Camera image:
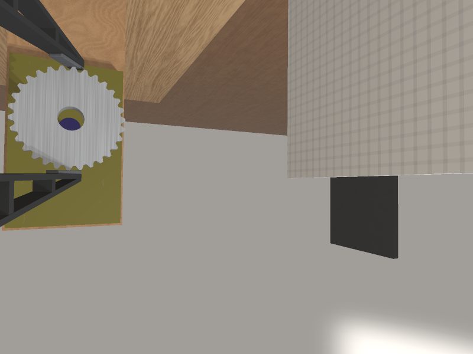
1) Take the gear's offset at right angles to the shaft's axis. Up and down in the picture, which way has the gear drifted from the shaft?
Up

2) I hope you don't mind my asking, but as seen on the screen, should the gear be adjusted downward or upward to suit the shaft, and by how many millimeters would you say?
Downward, 2 mm

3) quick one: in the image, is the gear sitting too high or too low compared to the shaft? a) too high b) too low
a
